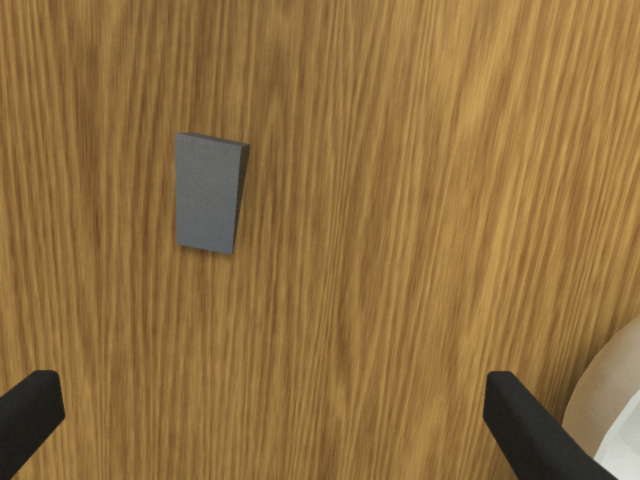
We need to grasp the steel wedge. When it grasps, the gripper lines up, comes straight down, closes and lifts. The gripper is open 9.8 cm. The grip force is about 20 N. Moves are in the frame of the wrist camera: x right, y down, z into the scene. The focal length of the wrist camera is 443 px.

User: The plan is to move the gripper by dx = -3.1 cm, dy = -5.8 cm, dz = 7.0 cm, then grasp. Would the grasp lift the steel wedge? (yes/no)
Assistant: yes

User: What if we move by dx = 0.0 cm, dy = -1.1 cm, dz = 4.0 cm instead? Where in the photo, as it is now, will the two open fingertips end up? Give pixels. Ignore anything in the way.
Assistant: (134, 317) and (438, 318)

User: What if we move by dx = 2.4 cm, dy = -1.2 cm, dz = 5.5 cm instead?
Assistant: (221, 306) and (495, 307)

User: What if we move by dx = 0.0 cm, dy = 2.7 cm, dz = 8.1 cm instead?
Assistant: (175, 391) and (412, 392)

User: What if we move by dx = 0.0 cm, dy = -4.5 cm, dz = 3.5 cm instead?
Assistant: (128, 210) and (442, 211)
